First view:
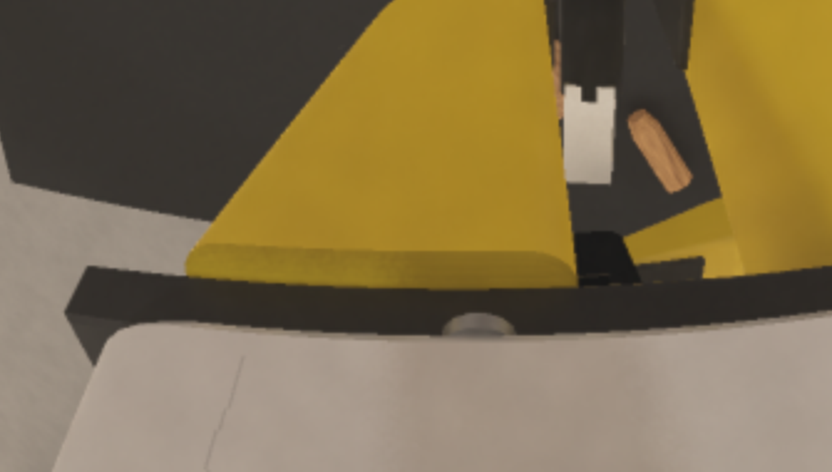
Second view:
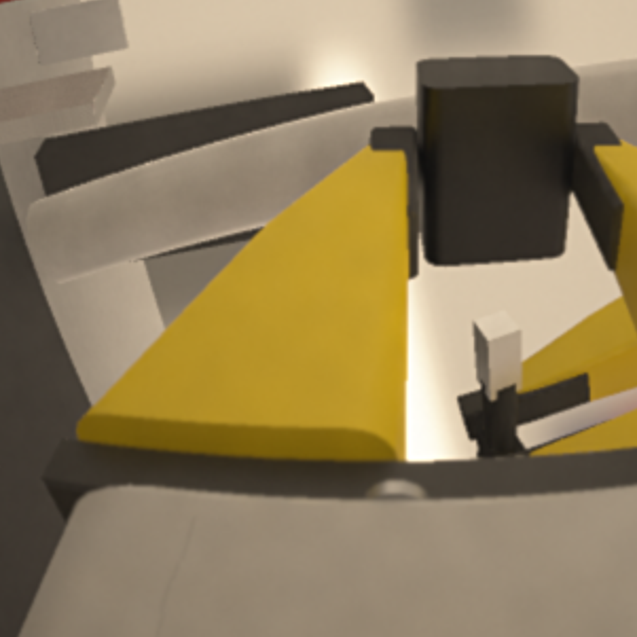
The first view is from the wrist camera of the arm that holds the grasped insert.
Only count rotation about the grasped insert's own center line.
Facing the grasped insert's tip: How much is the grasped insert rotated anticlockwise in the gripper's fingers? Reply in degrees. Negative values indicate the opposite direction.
10
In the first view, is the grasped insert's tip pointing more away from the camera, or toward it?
Away
